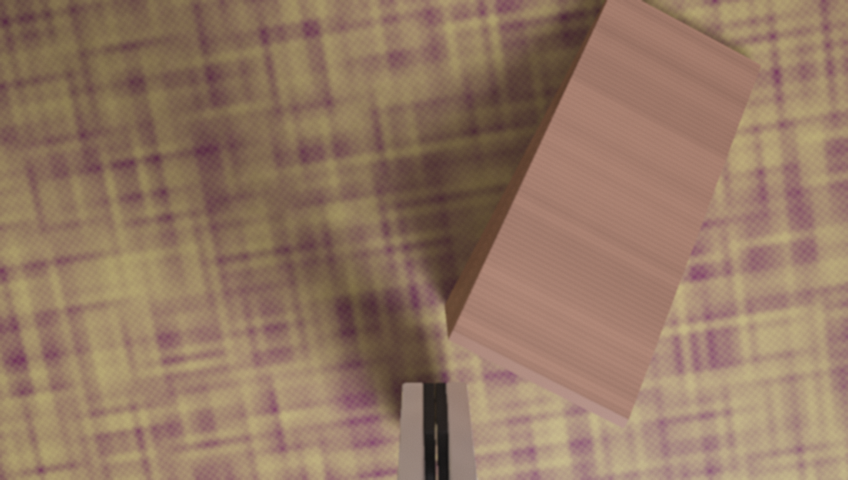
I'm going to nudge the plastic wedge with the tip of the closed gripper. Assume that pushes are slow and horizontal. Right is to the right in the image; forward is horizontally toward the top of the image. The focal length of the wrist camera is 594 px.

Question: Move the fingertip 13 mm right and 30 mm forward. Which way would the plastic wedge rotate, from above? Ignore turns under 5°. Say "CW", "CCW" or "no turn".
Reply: CW
